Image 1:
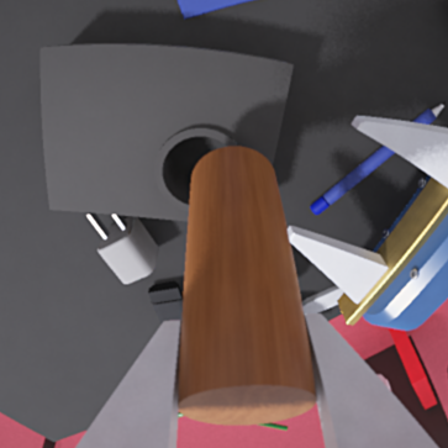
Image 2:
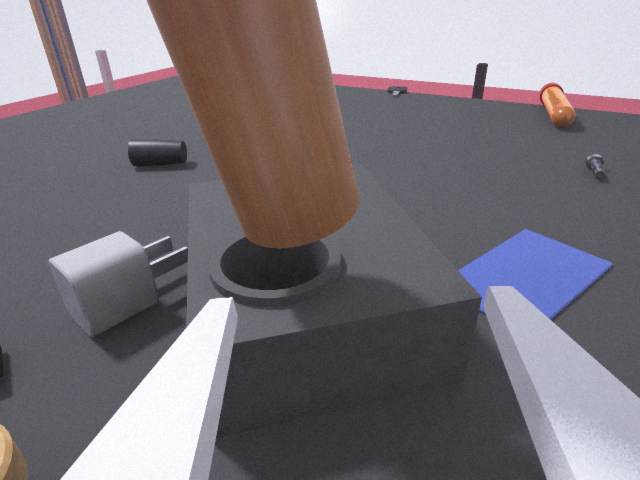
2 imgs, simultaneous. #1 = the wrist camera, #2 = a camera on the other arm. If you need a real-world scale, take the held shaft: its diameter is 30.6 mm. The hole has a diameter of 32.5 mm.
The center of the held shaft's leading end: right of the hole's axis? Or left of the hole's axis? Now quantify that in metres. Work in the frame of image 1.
Right, 0.0128 m
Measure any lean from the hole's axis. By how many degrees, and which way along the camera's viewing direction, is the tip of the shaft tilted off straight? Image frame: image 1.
13.2° toward the camera
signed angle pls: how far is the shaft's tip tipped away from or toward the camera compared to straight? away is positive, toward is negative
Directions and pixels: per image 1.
-13.2°
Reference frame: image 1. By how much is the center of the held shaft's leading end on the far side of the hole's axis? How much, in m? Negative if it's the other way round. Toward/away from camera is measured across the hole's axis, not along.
-0.0043
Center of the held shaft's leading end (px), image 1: (233, 182)
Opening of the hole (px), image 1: (200, 172)
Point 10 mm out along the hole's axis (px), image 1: (199, 182)
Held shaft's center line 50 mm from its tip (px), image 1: (241, 295)
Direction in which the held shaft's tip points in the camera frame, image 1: [0.00, -0.78, 0.62]
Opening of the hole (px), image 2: (275, 256)
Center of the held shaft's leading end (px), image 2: (300, 210)
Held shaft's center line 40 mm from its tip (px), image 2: (248, 47)
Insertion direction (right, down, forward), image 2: [0.02, 0.86, 0.52]
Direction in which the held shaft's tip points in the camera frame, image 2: [0.23, 0.79, 0.57]
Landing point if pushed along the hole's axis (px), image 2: (303, 276)
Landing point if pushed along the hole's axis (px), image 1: (231, 163)
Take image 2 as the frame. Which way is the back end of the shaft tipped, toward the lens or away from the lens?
Toward the lens
